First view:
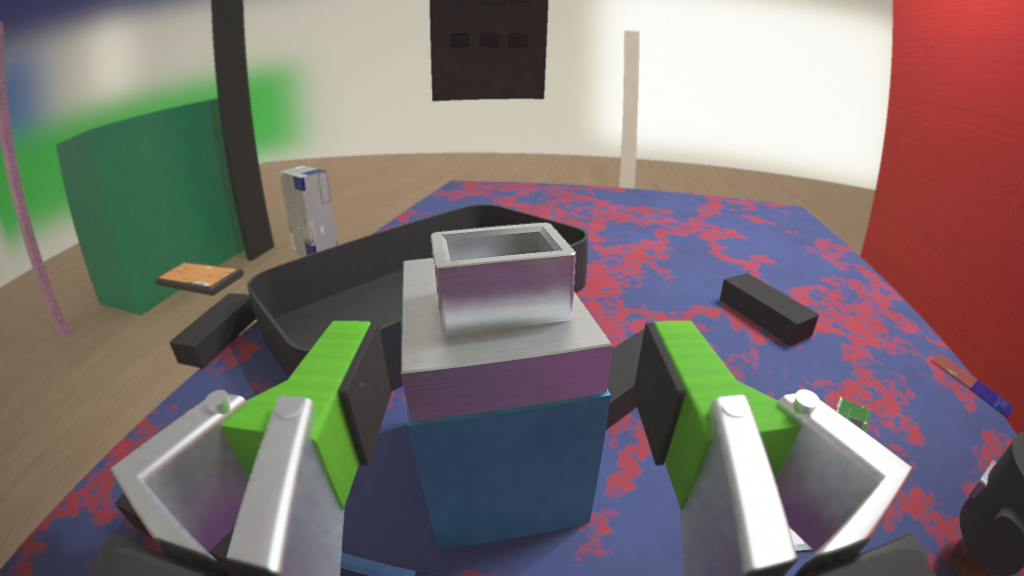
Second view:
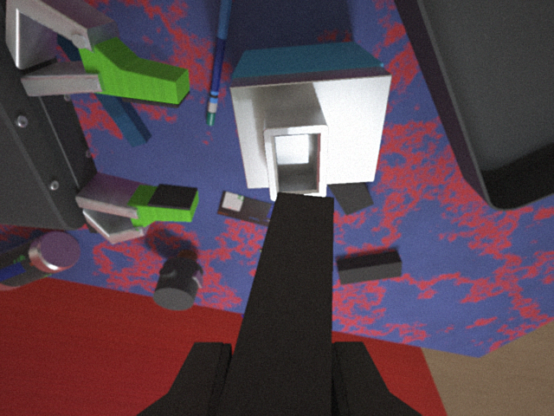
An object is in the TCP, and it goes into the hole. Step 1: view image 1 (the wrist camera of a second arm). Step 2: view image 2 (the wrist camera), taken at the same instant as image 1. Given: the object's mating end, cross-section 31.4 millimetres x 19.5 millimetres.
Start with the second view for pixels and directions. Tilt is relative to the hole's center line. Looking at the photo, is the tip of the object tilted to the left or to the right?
To the right.

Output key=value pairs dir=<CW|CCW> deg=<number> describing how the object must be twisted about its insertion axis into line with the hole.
dir=CCW deg=4

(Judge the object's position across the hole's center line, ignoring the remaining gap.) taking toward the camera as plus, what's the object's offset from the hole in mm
+2.5 mm

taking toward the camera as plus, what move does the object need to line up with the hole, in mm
-2.5 mm
